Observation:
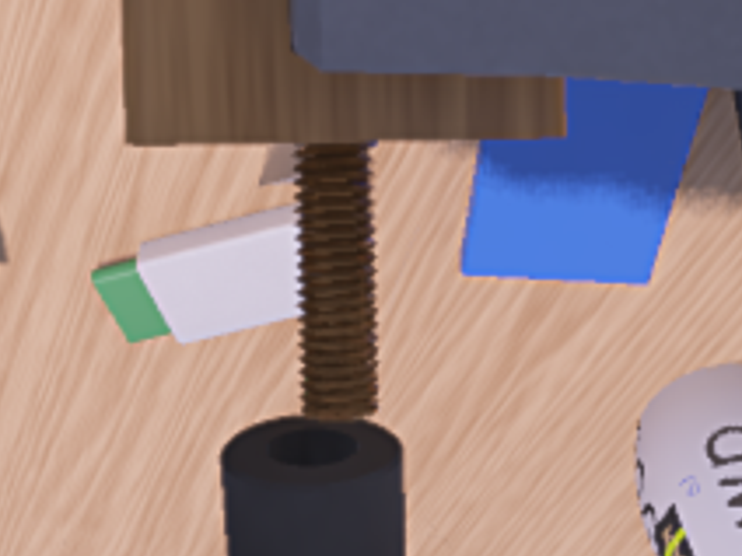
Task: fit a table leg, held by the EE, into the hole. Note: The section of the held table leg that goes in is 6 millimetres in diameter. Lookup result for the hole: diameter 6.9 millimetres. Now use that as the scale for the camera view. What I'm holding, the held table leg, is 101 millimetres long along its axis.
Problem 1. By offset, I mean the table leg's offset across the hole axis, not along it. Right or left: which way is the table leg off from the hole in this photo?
It's off to the right.
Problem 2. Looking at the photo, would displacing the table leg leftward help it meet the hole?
Yes
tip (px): [340, 411]
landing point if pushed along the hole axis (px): [341, 446]
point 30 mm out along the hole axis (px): [294, 23]
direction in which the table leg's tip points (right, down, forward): [0.01, 0.95, 0.32]
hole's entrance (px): [312, 446]
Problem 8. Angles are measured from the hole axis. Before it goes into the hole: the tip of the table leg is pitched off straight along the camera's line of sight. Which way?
Toward the lens
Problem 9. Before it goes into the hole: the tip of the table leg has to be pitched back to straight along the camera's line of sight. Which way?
Away from the lens
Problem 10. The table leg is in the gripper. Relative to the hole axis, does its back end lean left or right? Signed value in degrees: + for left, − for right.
0
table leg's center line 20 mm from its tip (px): [332, 130]
